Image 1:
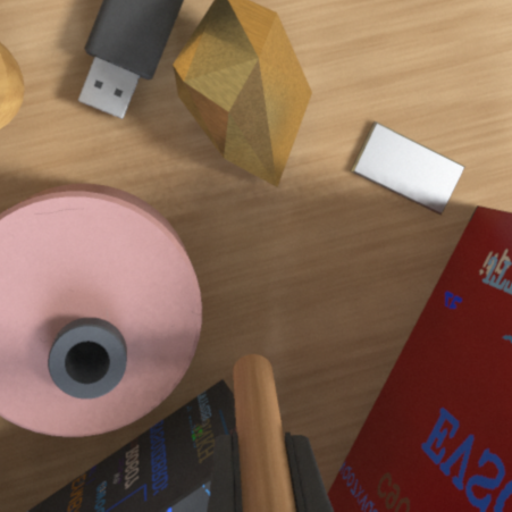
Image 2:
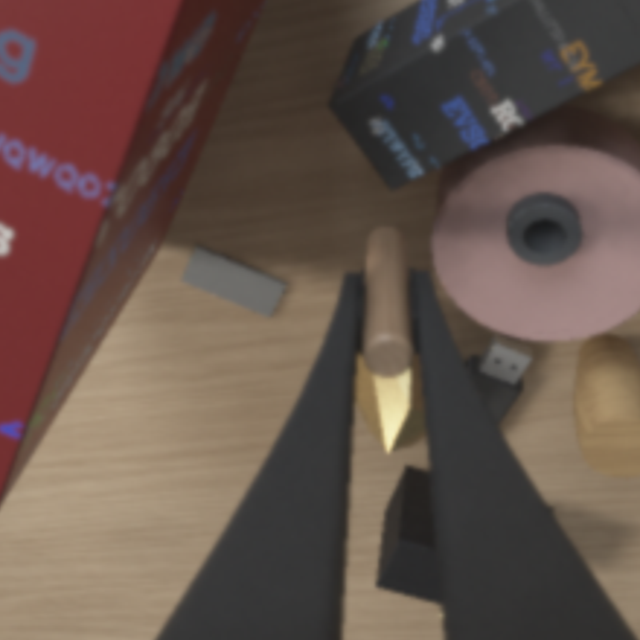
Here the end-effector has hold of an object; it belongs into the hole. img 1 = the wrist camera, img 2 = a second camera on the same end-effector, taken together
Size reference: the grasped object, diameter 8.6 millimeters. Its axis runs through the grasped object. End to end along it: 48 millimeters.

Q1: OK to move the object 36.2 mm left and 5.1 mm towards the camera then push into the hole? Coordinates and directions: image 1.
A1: No. Swing the object's tail end 8° right and 11° towards the camera, pivoting on its tip. Then make that move, and slide it straight in.
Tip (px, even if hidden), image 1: (252, 369)
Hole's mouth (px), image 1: (87, 362)
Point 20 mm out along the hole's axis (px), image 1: (78, 401)
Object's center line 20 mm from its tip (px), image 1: (259, 429)
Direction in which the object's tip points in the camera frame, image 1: [0.00, -0.31, 0.95]
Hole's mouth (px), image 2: (544, 236)
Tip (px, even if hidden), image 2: (386, 242)
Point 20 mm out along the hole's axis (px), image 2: (551, 292)
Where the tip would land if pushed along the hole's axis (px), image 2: (389, 226)
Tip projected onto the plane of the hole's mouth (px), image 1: (247, 358)

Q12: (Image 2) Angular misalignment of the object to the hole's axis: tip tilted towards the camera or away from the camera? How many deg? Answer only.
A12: 12° away

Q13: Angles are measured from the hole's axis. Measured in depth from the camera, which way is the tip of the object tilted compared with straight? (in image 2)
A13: Away from the camera
